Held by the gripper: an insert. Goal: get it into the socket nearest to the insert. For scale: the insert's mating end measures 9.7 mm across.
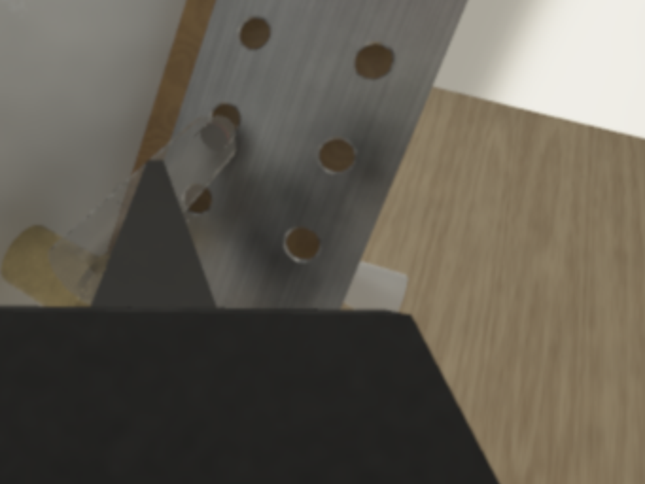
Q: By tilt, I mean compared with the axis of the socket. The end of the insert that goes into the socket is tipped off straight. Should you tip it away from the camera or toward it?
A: away
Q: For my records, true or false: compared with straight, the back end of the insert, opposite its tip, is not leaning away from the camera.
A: False
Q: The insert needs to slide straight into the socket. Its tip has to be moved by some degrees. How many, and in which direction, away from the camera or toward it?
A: 7 degrees, away from the camera.
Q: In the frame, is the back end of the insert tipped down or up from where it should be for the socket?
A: down
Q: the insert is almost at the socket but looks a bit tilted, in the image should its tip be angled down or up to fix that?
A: its tip should be angled down.
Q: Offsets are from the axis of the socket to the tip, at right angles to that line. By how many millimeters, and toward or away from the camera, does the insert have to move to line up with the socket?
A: 1 mm away from the camera.
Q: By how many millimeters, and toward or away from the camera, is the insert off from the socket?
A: 1 mm toward the camera.
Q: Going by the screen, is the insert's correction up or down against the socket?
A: The correction is up on the screen.
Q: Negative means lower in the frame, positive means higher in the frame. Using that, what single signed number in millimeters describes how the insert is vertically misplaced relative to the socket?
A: -3 mm
